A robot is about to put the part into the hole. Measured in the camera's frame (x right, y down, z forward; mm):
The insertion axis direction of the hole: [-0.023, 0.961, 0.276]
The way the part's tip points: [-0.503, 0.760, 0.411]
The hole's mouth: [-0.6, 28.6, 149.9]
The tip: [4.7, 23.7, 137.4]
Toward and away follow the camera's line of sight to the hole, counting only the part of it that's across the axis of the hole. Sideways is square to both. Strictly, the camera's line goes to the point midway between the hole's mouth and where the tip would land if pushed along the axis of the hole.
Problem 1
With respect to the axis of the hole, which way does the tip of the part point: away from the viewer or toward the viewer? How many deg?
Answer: 11° away
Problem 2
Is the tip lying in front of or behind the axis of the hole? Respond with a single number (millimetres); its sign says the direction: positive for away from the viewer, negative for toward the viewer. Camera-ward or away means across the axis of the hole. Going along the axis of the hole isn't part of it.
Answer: -10
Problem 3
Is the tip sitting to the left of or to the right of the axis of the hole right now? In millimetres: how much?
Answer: 5 mm right
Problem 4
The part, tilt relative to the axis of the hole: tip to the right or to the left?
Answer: Left
